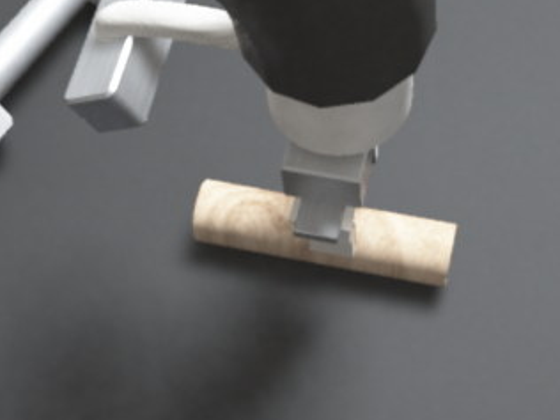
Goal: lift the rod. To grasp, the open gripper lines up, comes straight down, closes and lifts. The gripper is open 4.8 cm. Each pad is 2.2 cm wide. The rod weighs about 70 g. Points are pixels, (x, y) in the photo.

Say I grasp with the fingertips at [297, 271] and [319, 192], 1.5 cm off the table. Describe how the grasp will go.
It's held firmly, and lifts cleanly.
